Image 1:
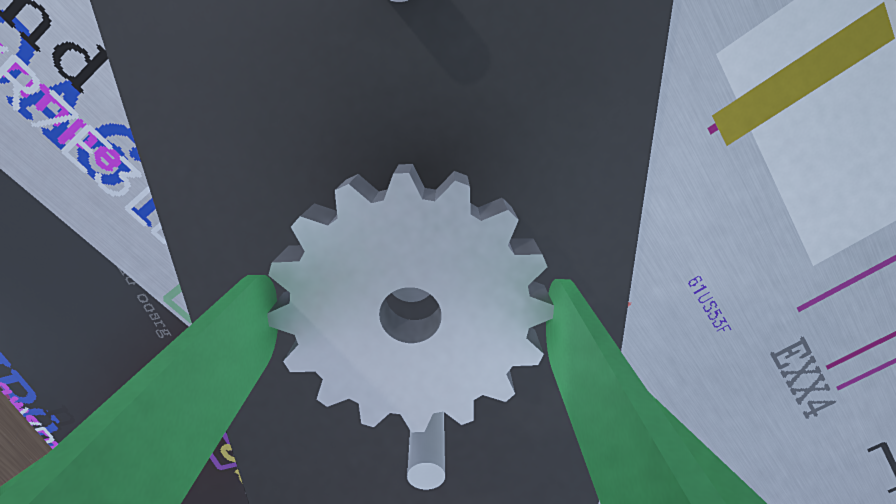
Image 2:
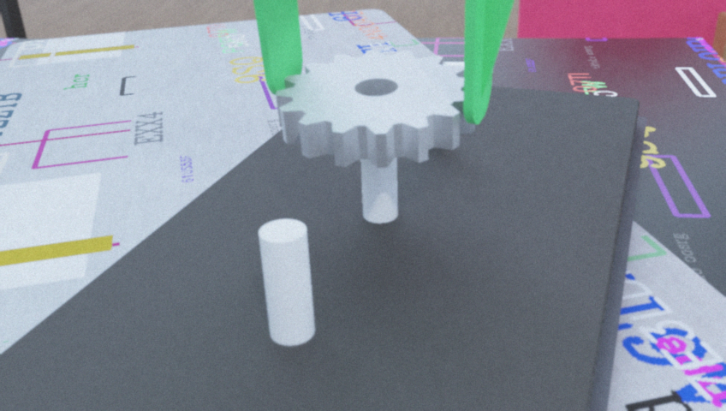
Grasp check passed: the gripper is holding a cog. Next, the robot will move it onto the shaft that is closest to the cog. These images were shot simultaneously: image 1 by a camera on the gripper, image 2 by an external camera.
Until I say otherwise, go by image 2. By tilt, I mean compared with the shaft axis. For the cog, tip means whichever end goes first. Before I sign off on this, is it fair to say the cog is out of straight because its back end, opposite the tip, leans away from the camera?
No

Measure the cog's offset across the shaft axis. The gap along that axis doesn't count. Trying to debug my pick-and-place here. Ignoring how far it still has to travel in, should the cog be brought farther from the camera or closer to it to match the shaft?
Closer

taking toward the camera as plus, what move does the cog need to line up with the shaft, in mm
+1.9 mm

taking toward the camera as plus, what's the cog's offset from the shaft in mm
-1.9 mm
